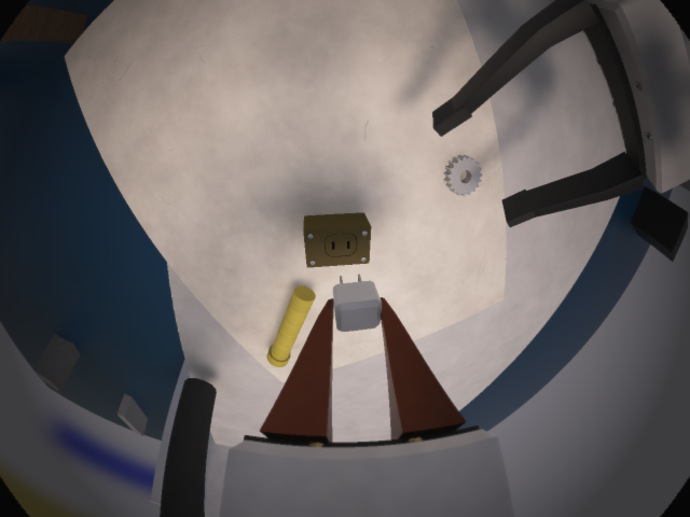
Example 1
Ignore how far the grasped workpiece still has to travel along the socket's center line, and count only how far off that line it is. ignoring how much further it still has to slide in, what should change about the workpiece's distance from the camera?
make it closer
